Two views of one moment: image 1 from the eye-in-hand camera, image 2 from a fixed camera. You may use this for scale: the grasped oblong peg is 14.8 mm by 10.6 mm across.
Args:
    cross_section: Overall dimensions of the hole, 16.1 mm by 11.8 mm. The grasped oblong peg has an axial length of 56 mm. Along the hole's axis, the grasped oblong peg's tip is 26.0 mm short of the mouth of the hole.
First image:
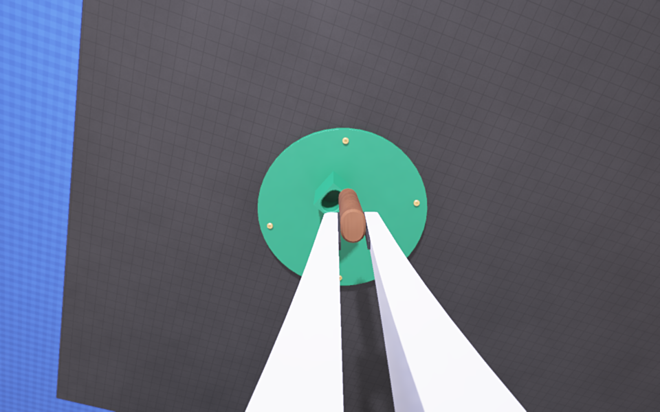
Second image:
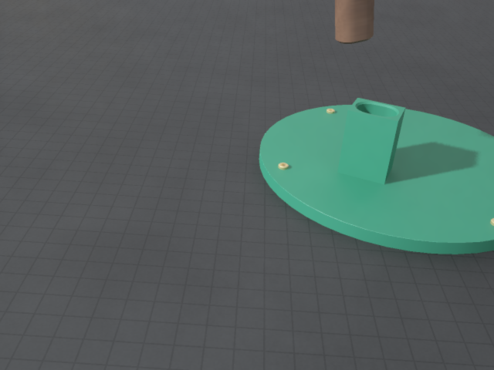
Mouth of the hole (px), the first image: (332, 201)
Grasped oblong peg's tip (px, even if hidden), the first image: (347, 201)
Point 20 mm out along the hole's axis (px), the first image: (332, 213)
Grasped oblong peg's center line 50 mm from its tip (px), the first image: (352, 223)
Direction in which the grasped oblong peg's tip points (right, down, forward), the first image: [0.01, -0.21, 0.98]
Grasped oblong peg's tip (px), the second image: (354, 39)
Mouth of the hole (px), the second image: (377, 108)
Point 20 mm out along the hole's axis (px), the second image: (386, 60)
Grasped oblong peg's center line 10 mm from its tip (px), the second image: (354, 13)
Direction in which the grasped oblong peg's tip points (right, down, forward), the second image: [0.10, 0.83, 0.55]
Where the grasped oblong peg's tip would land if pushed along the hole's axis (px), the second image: (344, 102)
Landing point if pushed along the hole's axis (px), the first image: (346, 186)

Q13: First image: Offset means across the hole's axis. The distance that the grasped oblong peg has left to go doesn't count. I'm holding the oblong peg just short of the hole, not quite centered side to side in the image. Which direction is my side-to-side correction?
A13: Leftward.

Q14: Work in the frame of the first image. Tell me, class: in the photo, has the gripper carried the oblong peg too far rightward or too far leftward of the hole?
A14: It has carried it too far rightward.

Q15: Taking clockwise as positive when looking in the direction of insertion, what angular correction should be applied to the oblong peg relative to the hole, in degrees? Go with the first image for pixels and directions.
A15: 42°

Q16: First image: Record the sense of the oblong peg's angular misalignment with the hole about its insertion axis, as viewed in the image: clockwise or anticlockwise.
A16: anticlockwise

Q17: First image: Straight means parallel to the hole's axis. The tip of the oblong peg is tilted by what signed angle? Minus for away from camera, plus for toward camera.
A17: -10°

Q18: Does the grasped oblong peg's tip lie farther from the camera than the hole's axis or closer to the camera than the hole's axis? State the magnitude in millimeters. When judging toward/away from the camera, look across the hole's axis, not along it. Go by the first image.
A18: Closer, 10.0 mm

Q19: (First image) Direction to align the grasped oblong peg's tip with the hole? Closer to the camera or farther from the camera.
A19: Farther

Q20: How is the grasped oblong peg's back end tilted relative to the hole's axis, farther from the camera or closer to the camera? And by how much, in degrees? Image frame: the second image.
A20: Closer, 5 deg

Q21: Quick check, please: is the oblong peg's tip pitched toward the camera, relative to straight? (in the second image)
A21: No
